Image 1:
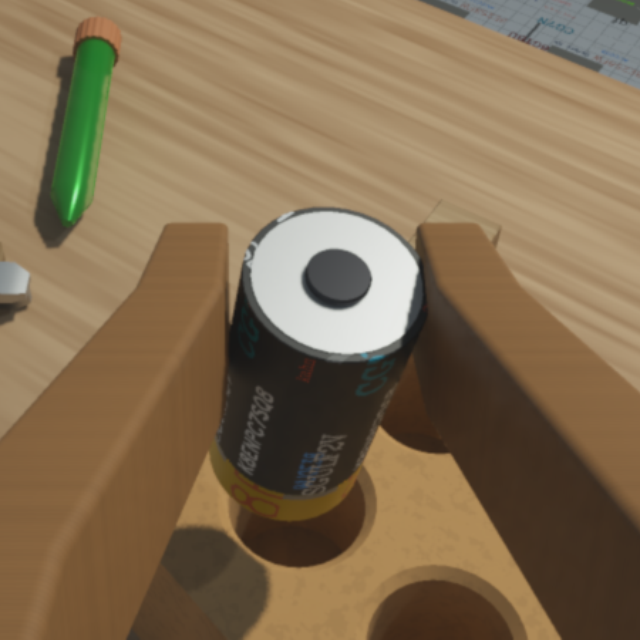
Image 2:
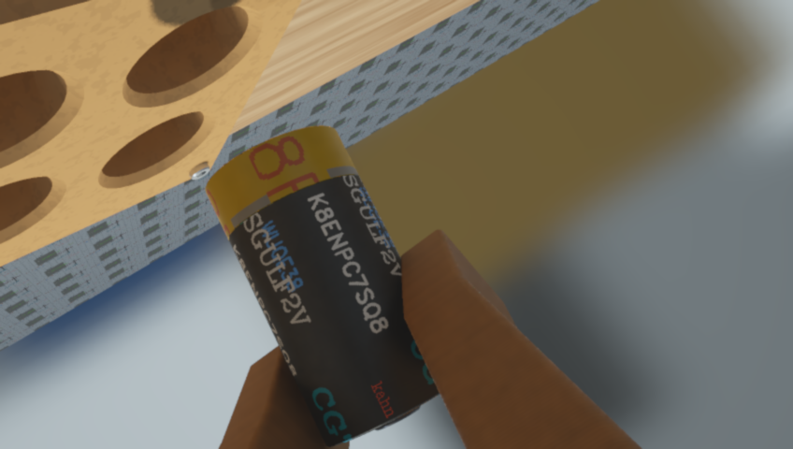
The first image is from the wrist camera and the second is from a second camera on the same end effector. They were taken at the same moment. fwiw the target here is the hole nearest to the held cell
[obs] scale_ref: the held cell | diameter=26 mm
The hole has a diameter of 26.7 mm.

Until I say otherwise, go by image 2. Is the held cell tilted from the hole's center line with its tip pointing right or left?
Right

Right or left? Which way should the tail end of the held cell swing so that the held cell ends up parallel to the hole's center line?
Right

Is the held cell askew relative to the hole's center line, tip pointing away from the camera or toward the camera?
Away

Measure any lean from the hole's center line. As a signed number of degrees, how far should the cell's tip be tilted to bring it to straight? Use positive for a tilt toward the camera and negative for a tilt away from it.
+3°

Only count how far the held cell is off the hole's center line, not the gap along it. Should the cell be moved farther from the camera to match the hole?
Yes

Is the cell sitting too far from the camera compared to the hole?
No
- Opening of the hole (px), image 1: (297, 499)
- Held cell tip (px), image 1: (284, 450)
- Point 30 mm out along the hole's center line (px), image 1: (303, 410)
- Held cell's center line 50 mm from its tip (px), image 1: (337, 279)
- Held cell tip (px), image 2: (271, 160)
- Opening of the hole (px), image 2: (195, 59)
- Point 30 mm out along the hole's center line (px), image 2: (282, 185)
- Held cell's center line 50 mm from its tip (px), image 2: (395, 412)
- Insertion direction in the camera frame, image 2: [-0.57, -0.82, 0.06]
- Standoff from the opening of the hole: 26.5 mm
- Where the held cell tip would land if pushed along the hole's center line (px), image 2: (191, 43)
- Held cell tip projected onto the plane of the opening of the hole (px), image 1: (280, 527)

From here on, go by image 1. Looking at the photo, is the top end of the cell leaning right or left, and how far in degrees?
Right, 7°
